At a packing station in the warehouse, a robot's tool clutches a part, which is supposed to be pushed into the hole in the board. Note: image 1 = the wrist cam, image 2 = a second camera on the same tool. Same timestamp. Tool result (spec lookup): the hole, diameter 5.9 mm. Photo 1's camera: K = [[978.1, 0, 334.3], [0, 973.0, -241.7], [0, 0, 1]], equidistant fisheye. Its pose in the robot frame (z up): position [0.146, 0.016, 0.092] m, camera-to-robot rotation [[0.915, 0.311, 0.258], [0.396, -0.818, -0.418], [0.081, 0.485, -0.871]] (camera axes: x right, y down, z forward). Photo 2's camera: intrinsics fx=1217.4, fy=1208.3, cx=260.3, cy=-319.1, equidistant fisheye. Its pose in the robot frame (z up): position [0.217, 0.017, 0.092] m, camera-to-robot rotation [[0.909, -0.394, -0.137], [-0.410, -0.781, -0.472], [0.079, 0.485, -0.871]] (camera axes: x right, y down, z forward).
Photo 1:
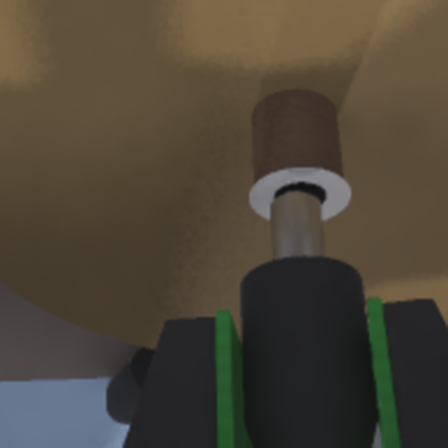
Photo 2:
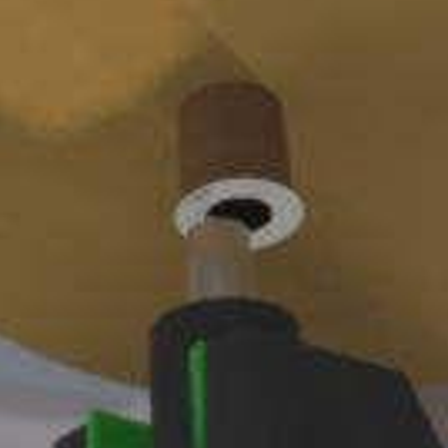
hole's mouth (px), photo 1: (300, 196)
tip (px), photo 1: (295, 201)
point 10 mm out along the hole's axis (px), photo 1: (305, 272)
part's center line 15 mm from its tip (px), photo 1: (303, 320)
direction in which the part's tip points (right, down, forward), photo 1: [-0.08, -0.48, 0.87]
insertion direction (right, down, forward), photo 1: [-0.08, -0.48, 0.87]
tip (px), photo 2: (217, 229)
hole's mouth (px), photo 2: (239, 215)
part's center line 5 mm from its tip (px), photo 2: (220, 276)
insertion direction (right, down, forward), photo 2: [-0.08, -0.48, 0.87]
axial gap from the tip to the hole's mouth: 2.1 mm
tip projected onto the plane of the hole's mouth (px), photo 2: (216, 210)
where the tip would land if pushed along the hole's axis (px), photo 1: (294, 186)
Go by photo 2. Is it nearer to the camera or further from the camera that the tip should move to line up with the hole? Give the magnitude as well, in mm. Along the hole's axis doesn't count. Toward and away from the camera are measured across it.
1.1 mm further
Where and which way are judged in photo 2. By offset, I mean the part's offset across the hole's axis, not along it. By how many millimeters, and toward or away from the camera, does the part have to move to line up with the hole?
1.1 mm away from the camera.
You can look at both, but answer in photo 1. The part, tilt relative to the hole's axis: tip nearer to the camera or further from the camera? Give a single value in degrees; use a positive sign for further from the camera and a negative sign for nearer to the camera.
0
